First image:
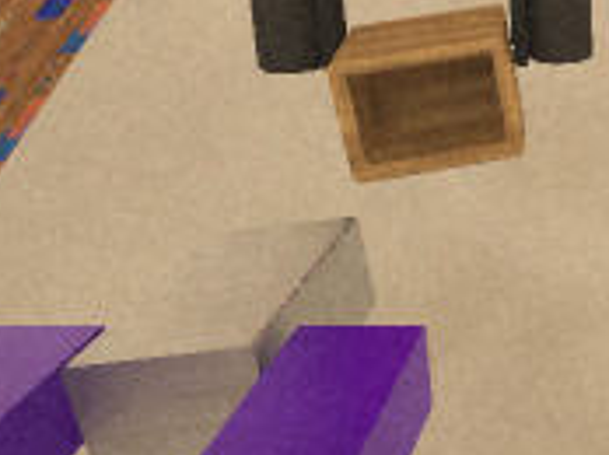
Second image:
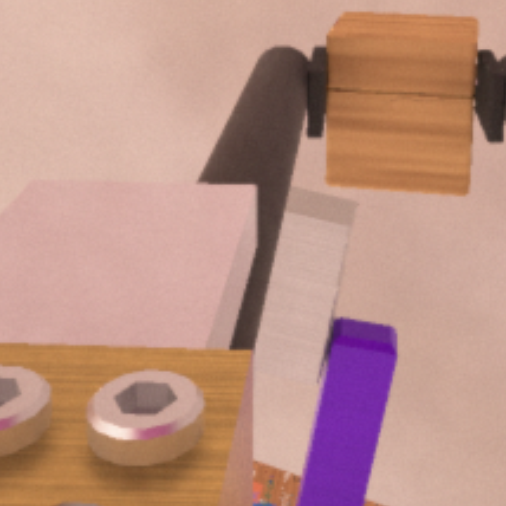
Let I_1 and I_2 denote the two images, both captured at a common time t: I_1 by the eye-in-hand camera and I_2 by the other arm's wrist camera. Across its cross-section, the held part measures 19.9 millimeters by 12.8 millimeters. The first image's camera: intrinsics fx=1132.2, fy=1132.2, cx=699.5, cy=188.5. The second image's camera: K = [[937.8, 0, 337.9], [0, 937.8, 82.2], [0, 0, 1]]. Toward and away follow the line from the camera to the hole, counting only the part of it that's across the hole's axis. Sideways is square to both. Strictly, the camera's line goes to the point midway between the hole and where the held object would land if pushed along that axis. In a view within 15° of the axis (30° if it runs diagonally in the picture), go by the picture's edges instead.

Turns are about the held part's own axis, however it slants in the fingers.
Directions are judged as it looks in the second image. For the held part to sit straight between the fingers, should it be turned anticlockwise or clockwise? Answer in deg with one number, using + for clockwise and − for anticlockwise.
-7

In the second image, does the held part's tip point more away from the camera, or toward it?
Toward
